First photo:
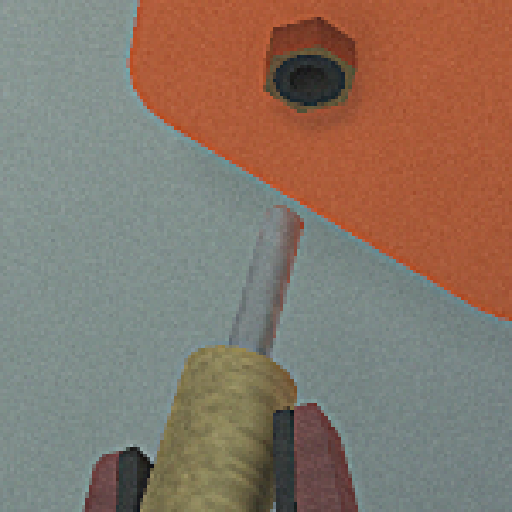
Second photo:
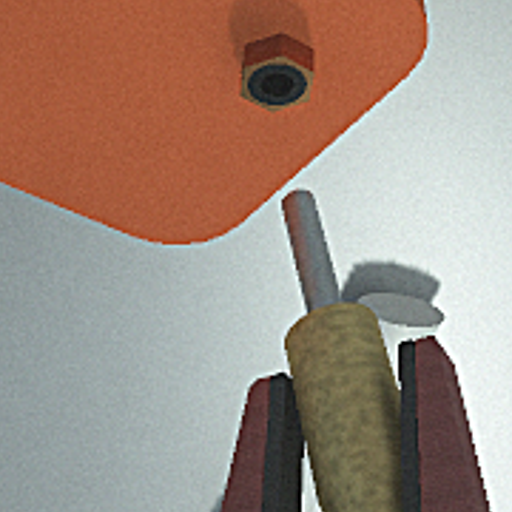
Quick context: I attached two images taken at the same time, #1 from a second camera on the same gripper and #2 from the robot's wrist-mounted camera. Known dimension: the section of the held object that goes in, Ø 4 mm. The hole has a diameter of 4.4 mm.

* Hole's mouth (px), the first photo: (309, 80)
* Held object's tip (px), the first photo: (284, 216)
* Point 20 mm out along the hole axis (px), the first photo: (309, 230)
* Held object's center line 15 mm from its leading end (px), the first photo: (248, 351)
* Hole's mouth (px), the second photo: (277, 84)
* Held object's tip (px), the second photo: (296, 197)
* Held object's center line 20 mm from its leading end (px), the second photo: (335, 350)
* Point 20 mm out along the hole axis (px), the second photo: (276, 210)
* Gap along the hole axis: 18 mm
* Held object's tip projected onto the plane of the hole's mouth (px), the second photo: (295, 83)
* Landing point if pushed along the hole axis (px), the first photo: (287, 79)
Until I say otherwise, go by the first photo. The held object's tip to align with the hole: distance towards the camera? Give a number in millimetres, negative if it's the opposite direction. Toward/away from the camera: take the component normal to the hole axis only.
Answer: 0
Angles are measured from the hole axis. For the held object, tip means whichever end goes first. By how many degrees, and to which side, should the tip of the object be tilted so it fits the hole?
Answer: 11° to the left
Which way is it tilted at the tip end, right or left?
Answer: right
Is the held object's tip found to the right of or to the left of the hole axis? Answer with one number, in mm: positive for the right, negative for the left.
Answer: -2
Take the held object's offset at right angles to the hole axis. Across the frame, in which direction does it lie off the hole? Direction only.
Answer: left
